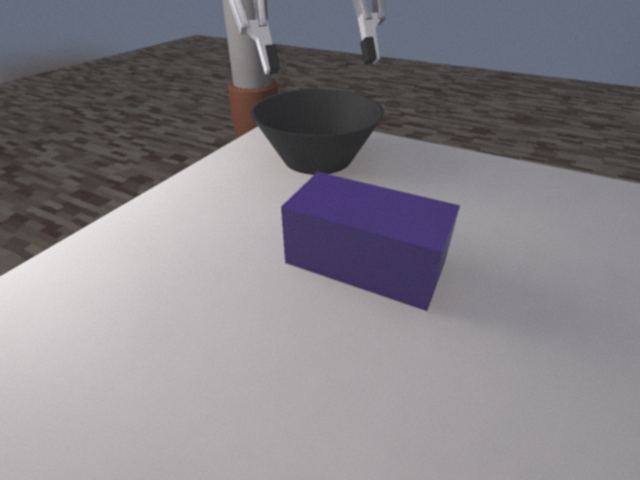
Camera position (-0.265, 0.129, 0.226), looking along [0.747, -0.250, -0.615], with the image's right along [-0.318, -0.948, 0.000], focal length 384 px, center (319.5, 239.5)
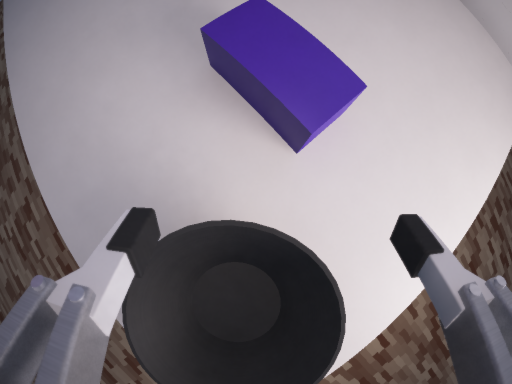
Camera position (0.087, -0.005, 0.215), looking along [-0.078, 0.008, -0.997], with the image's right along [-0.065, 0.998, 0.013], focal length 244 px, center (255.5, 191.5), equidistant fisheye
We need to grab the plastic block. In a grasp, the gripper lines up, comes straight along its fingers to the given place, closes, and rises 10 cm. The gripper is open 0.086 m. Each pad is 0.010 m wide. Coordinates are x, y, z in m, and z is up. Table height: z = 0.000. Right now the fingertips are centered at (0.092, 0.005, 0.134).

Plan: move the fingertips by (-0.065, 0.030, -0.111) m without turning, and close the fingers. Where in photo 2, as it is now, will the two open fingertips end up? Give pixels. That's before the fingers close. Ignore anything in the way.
(253, 139) and (353, 144)

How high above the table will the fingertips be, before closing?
0.023 m

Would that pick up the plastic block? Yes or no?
No

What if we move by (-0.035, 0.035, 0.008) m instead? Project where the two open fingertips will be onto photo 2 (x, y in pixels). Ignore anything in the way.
(264, 122) and (463, 146)

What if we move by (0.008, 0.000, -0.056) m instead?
(194, 231) and (341, 234)

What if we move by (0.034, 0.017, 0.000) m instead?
(201, 318) and (415, 306)

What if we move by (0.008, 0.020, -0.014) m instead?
(217, 245) and (410, 243)
